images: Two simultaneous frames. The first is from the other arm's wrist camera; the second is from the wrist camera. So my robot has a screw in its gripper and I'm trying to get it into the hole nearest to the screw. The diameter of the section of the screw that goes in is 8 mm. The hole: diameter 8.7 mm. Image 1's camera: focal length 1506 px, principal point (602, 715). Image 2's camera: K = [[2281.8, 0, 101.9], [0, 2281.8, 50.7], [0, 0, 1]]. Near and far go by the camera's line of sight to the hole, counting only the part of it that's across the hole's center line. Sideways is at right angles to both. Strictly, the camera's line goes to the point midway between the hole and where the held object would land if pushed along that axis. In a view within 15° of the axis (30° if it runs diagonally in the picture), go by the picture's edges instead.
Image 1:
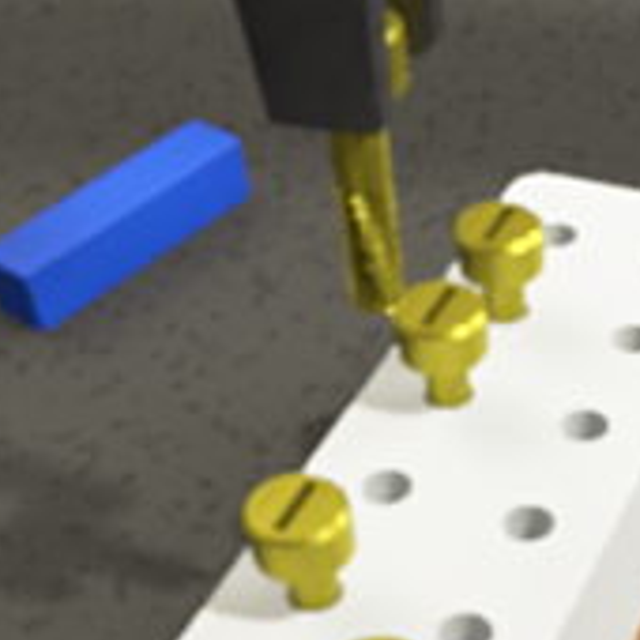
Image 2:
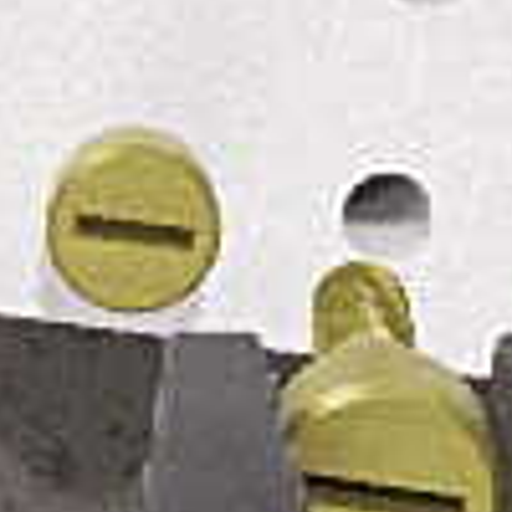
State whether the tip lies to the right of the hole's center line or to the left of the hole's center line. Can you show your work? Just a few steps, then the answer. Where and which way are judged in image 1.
Tip at (379, 300), hole at (386, 487)
Gap along the axis ≈ 30.7 mm
Pushed straight in, it lands at (404, 461)
Its miss has a component of 21.5 px to the right
Scale that way ≈ 6.32 px/mm
Offset = 21.5 / 6.32 = 3.4 mm
Answer: Right
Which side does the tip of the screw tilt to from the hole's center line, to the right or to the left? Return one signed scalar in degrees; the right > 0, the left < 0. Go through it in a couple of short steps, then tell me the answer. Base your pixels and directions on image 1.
Tip at (379, 300)
20 mm back along its center line: (361, 169)
If it were straight, that would be at (359, 175)
The difference has a component of 2.7 px to the right
At about 7.48 px/mm, that's 2.7 / 7.48 = 0.4 mm
Its rear end leans asin(0.4 / 20) = 1° that way, so its tip points to the left
Answer: -1
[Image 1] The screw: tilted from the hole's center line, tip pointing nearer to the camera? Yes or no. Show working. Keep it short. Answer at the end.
Tip at (379, 300)
20 mm back along its center line: (361, 169)
If it were straight, that would be at (359, 175)
The difference has a component of 6.5 px further from the camera
At about 4.08 px/mm, that's 6.5 / 4.08 = 1.6 mm
Its rear end leans asin(1.6 / 20) = 5° that way, so its tip points nearer to the camera
Answer: Yes
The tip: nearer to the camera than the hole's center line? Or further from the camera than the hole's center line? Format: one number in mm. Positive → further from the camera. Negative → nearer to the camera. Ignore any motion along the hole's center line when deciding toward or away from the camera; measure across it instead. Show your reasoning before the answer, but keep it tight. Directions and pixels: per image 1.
Image 1: tip at (379, 300), hole at (386, 487)
Image 2: tip at (359, 304), hole at (387, 216)
Let g be the gap along the axis, d the offset away from image 1's camera, and s the offset to the right in image 1
s ≈ 3.4 mm
In image 1 it looks 26.4 mm out along the axis: 0.74 g + 0.67 d - 0.01 s = 26.4
In image 2 it looks -5.1 mm across the axis (right is positive): -1.0 d + 0.05 s = -5.1
Solving: g = 31.0 mm, d = 5.3 mm
Answer: 5.3
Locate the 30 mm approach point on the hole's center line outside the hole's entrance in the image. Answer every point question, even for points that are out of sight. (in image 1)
(359, 330)
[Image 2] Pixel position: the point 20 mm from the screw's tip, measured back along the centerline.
(370, 391)
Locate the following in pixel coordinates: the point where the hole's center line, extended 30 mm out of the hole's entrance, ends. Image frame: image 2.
(435, 313)
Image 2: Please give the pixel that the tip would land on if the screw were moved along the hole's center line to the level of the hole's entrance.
(320, 206)
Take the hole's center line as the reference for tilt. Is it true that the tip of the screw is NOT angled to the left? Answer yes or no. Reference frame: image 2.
yes
